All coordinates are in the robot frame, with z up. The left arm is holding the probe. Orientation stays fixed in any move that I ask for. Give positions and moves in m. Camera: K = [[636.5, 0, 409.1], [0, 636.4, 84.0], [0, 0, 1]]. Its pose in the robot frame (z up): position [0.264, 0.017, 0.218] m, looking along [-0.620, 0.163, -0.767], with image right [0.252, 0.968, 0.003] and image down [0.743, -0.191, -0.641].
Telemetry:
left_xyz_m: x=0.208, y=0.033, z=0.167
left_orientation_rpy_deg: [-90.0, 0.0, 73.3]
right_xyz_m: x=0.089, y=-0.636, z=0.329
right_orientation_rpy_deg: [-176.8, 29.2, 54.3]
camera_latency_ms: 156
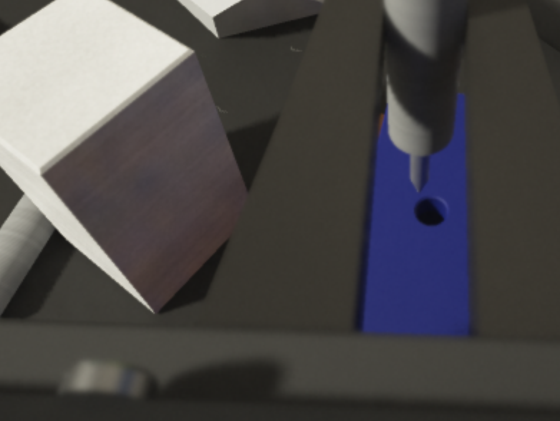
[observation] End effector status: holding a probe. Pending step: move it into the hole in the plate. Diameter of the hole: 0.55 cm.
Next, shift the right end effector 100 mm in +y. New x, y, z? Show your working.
Now at x=0.089, y=-0.636, z=0.329
Move by x=0.000, y=0.100, z=0.000
x: 0.089 + 0.000 = 0.089
y: -0.636 + 0.100 = -0.536
z: 0.329 + 0.000 = 0.329
So: x=0.089, y=-0.536, z=0.329

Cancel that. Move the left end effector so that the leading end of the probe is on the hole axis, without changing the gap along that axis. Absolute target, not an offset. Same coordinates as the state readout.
x=0.207, y=0.036, z=0.167
